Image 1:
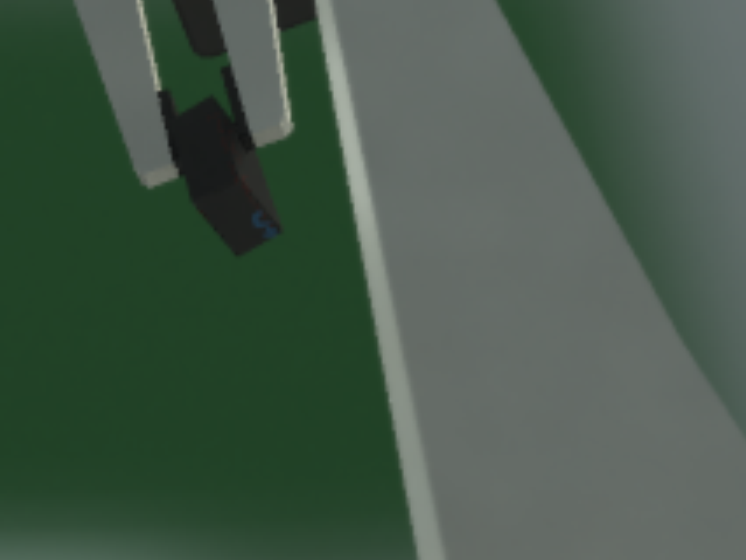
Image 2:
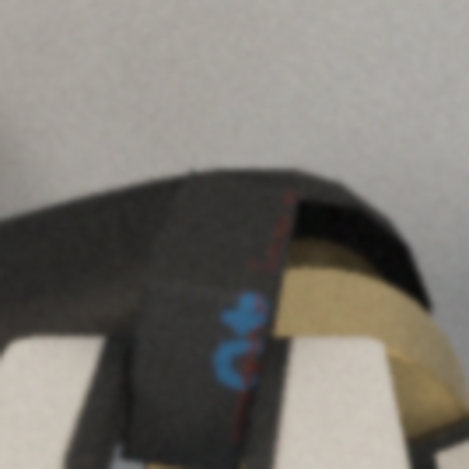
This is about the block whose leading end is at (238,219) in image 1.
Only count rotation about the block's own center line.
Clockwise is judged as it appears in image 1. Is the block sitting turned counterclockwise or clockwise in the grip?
Counterclockwise
